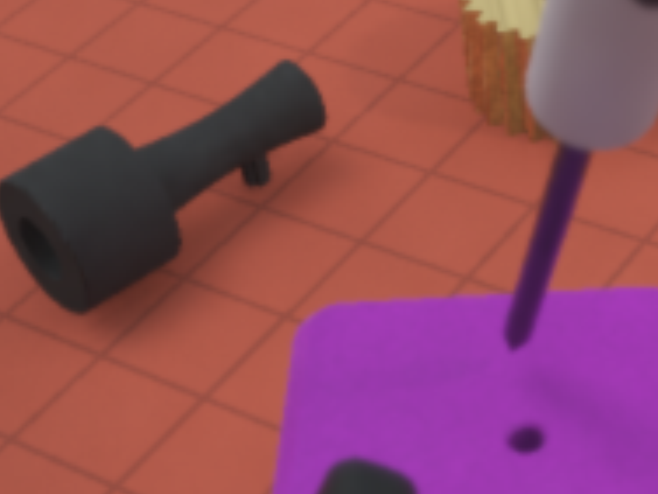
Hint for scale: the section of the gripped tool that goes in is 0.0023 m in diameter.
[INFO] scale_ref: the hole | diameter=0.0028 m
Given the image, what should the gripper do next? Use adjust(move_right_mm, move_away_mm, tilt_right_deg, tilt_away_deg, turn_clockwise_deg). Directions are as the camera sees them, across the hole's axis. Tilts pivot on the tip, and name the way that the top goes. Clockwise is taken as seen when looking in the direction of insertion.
adjust(0.4, -8.0, -10, 24, 0)

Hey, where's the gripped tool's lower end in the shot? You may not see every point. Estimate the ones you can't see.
(511, 350)

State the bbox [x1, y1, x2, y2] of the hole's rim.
[507, 424, 544, 450]

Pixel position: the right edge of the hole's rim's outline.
(544, 435)

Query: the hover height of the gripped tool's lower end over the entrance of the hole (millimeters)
2 mm

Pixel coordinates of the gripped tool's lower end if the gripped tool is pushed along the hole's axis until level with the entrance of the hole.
(513, 365)
